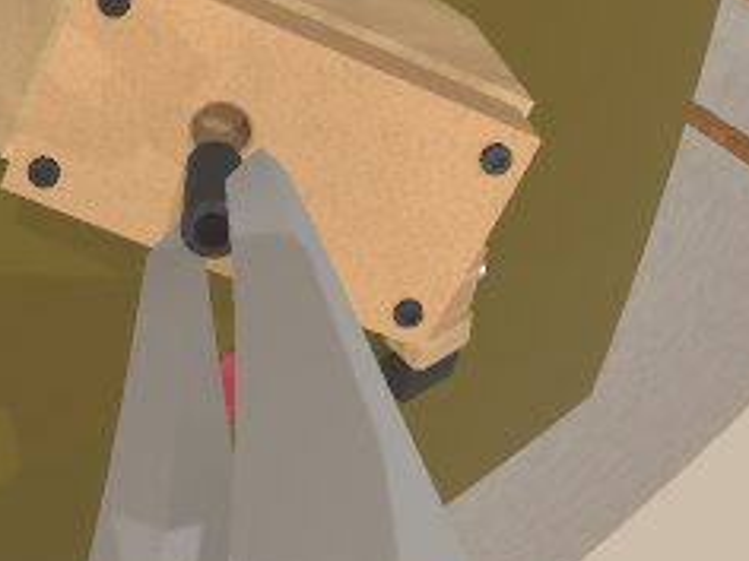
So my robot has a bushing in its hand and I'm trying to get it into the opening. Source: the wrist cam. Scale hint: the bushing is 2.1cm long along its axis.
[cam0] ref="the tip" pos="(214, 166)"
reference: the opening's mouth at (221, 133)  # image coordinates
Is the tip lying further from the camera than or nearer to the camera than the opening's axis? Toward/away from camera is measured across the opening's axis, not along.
further

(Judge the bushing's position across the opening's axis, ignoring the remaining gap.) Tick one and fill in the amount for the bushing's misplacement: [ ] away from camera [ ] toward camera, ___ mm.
Away from camera, 4.3 mm

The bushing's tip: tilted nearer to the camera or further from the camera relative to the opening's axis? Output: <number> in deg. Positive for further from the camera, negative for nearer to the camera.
0.0

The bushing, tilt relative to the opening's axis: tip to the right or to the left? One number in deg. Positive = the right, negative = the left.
0.0

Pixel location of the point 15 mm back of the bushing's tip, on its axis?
(213, 210)

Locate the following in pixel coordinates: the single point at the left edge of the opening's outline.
(191, 132)

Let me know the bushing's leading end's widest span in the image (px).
57

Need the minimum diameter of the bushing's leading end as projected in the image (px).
52

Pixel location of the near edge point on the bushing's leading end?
(215, 140)

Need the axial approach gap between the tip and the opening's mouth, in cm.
0.30

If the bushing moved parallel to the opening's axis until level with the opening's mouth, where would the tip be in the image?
(215, 159)
